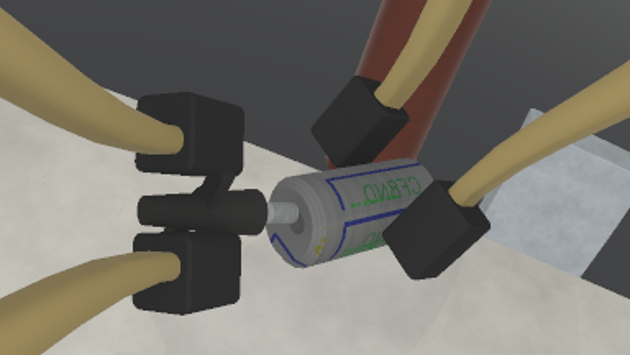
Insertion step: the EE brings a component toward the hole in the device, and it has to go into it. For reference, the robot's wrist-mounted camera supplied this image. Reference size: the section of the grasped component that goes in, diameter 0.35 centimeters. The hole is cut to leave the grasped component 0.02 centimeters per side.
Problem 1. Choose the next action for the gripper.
Tilt the component's back end 10° down in the image, pivoting on its tip. Move the component 1.8 mm down in the image. Then guide it straight in.
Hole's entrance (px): (296, 223)
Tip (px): (292, 213)
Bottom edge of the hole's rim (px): (299, 234)
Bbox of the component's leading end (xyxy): [286, 202, 299, 223]
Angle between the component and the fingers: 26°
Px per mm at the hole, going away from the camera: 3.7
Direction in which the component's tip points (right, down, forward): [0.84, 0.02, 0.54]
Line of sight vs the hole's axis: 51°
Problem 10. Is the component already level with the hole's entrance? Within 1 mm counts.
Yes
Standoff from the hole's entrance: 0.6 mm
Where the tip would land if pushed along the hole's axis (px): (295, 212)
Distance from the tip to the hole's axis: 1.8 mm
